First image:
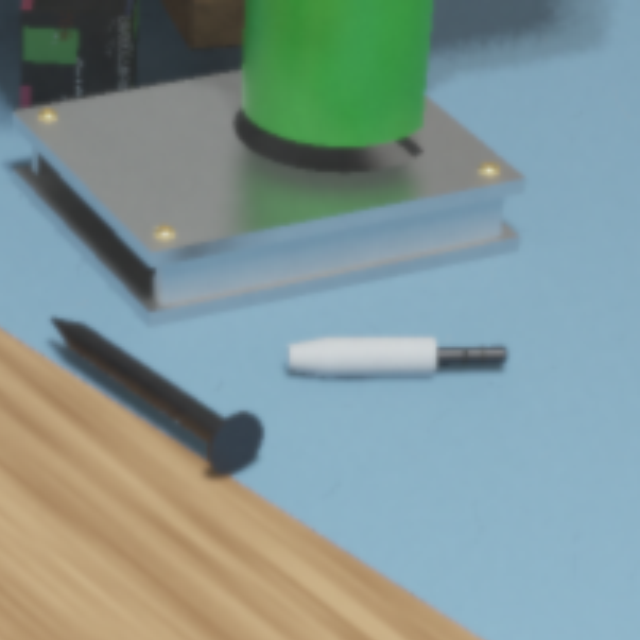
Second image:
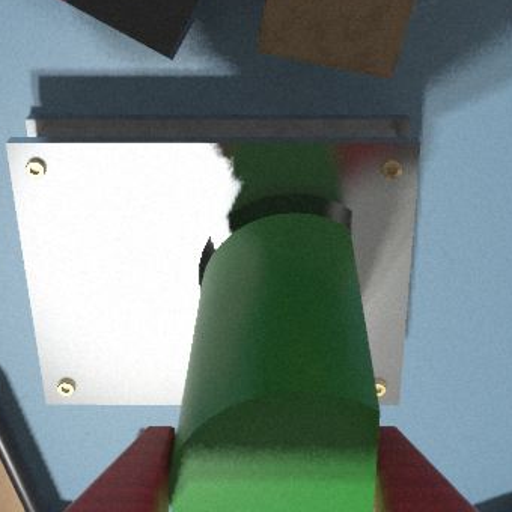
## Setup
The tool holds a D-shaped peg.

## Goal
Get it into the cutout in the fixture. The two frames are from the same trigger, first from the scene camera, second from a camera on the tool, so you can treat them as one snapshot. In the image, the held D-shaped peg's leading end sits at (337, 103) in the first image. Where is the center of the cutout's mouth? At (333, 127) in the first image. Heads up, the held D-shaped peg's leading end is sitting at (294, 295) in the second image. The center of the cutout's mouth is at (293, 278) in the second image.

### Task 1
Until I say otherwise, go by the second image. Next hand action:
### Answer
It's lined up and straight, so slide it straight in.
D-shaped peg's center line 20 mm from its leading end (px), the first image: (342, 10)
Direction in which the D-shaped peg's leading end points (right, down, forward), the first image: [-0.02, 0.79, 0.61]
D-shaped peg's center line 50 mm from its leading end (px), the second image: (299, 486)
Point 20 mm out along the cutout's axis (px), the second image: (294, 336)
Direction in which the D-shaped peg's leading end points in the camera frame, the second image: [0.01, -0.40, 0.92]
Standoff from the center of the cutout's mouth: 5.4 mm
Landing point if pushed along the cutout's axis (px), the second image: (293, 280)
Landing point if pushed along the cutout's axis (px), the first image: (335, 128)
